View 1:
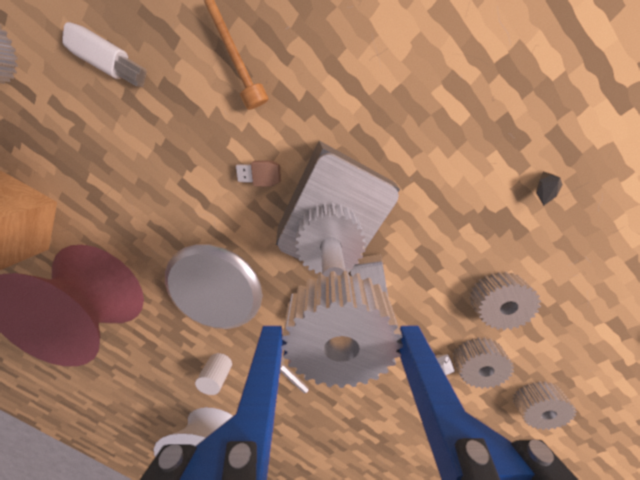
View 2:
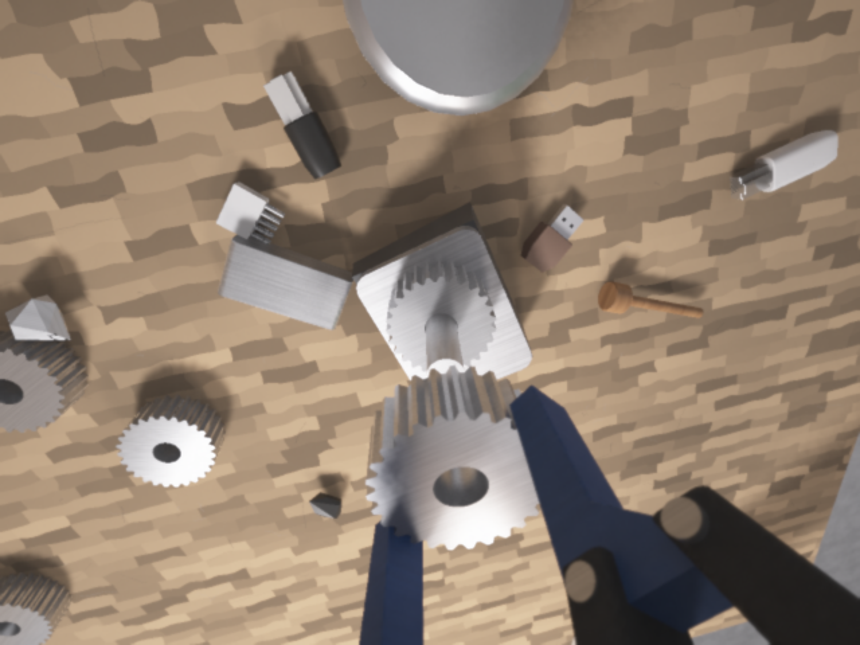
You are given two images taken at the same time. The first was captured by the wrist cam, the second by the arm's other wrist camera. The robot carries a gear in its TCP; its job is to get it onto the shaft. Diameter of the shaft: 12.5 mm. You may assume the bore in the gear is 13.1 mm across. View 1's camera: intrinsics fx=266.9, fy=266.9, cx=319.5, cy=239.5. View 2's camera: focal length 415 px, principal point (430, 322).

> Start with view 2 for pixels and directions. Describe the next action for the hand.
Swing the gear's tail end 2° left, pivoting on its leading end. Then slide it straight on.
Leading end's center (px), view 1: (339, 314)
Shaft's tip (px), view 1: (334, 277)
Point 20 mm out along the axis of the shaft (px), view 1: (337, 303)
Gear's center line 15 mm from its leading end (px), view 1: (341, 342)
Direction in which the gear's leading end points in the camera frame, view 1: [0.01, -0.45, 0.89]
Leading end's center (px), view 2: (452, 433)
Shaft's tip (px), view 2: (445, 375)
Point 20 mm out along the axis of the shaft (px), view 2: (450, 416)
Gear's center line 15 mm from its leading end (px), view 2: (459, 477)
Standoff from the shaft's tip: 26.9 mm
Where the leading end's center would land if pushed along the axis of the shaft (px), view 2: (446, 375)
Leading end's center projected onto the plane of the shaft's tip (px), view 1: (334, 276)
